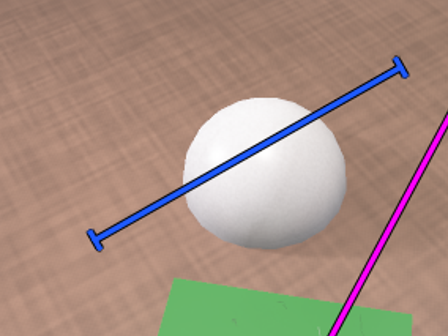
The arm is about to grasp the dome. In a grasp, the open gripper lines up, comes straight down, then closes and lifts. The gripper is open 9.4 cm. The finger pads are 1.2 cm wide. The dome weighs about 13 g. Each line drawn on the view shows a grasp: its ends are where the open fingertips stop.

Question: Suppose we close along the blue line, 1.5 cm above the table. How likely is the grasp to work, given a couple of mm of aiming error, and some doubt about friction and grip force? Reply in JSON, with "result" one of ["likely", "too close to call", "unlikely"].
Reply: {"result": "unlikely"}
